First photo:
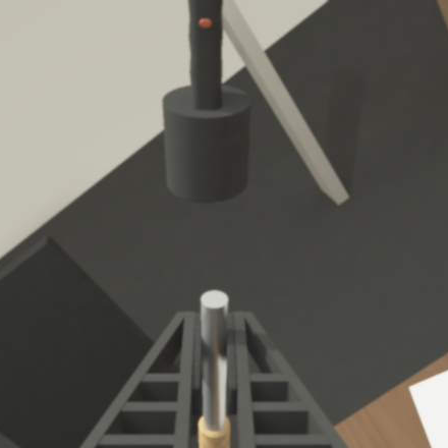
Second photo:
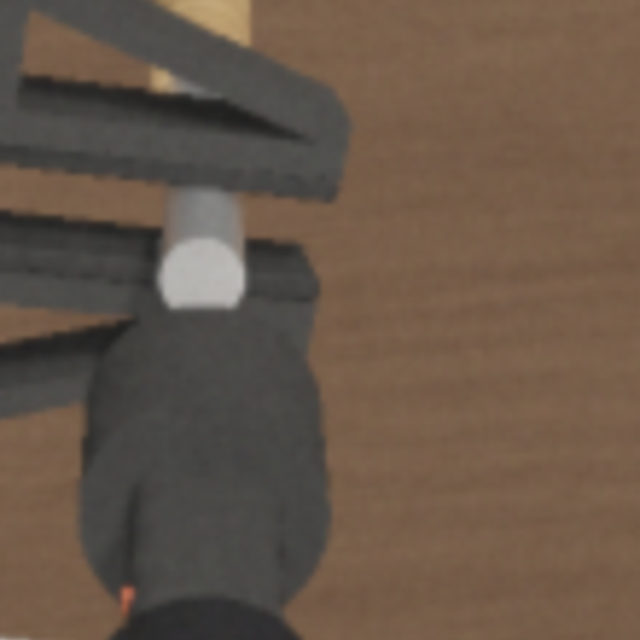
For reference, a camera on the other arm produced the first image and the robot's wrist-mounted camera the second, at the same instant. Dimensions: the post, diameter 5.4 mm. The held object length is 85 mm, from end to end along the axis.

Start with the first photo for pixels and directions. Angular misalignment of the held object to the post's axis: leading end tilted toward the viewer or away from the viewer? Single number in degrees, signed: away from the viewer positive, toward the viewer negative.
0
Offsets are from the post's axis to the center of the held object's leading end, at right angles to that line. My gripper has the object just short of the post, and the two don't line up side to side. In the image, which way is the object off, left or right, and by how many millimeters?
Left, 1 mm
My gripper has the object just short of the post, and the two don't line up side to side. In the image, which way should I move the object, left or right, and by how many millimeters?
Right, 1 mm
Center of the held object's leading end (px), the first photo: x=207, y=183
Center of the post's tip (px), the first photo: x=214, y=299
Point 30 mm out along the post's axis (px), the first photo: x=214, y=159
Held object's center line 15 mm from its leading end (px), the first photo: x=206, y=94
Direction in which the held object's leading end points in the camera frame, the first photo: [0.00, 0.75, 0.66]
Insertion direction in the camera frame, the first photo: [0.00, 0.75, 0.66]
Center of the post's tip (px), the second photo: x=202, y=279
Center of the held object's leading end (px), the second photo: x=203, y=416
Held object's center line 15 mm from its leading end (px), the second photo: x=204, y=524
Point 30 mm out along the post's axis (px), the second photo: x=203, y=465
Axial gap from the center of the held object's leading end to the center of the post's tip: 26 mm
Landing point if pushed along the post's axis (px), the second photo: x=202, y=260
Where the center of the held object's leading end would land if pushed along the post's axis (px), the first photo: x=208, y=299
